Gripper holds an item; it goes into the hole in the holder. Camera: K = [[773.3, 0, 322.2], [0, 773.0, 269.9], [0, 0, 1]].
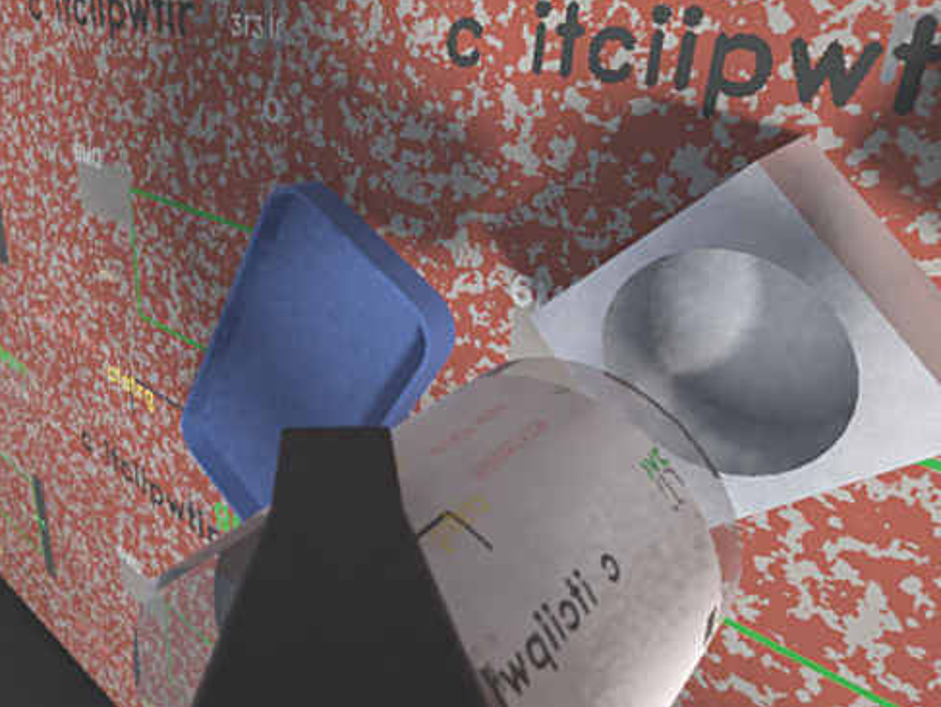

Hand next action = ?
It's lined up and straight, so push it straight in.

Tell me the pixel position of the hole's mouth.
(716, 364)

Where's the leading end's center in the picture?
(578, 499)

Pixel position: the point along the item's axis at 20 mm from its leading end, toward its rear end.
(517, 558)

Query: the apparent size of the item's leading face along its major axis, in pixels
315

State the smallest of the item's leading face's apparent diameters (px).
217

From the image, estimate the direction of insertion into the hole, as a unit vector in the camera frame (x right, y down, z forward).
[0.69, -0.26, 0.67]

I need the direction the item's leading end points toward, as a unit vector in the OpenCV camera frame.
[0.69, -0.26, 0.67]

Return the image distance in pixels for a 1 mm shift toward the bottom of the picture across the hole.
4.0

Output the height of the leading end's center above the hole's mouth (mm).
66.8

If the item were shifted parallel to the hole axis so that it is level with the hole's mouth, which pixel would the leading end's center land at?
(714, 366)

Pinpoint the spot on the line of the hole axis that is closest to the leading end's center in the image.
(580, 497)

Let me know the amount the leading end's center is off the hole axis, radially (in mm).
0.6
